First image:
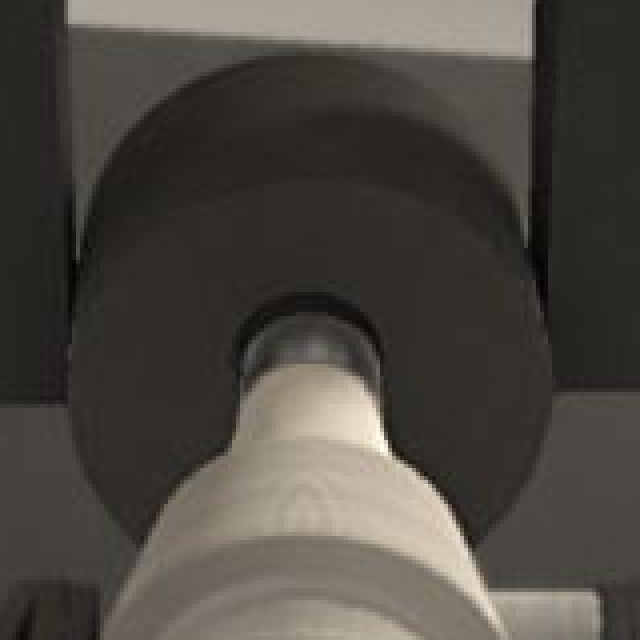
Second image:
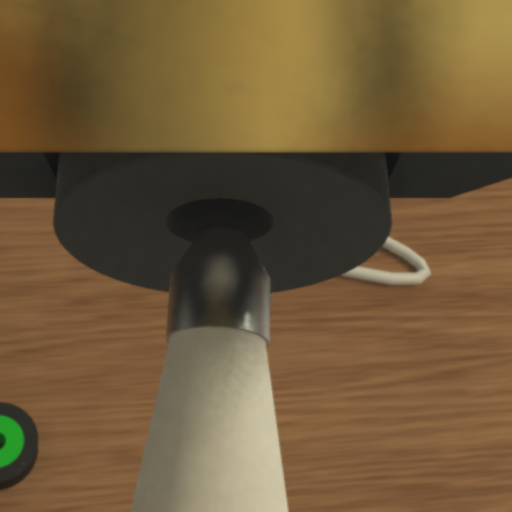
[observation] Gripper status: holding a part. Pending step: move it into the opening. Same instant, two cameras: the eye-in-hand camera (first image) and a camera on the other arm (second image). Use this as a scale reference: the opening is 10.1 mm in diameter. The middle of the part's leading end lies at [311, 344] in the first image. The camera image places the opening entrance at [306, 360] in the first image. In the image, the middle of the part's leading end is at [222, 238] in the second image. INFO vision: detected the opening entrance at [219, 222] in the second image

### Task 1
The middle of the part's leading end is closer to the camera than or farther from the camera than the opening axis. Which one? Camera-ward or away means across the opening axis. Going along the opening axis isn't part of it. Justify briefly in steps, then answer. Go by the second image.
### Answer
The second image: tip at [222, 238], opening at [219, 222]
The first image: tip at [311, 344], opening at [306, 360]
Let g be the gap along the axis, d the offset away from the second image's camera, and s the offset to the right in the second image
s ≈ 0.2 mm
In the second image it looks 1.3 mm out along the axis: 0.9 g + 0.43 d = 1.3
In the first image it looks -1.0 mm out along the axis: 0.47 g + 0.88 d + 0.04 s = -1.0
Solving: g = 2.7 mm, d = -2.6 mm
Final answer: Closer
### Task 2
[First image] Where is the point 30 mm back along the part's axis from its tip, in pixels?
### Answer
[305, 609]
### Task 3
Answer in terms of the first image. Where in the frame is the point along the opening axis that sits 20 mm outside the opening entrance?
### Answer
[316, 519]
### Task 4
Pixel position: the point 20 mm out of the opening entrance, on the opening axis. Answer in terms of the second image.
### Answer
[219, 438]
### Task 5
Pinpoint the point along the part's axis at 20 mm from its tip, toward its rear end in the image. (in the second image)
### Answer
[212, 467]
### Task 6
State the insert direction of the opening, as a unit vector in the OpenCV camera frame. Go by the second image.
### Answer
[0.00, -0.89, 0.46]
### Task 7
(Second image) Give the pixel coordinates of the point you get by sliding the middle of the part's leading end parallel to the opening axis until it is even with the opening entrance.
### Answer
[222, 210]
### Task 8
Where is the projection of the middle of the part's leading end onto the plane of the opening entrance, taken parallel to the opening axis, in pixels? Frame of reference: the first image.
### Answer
[310, 324]
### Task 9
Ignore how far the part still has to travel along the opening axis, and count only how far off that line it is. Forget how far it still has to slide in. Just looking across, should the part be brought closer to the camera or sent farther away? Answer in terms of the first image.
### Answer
farther away
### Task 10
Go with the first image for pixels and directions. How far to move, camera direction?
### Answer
2.6 mm away from the camera.
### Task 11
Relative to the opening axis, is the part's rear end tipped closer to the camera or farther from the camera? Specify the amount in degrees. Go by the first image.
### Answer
Farther, 1°
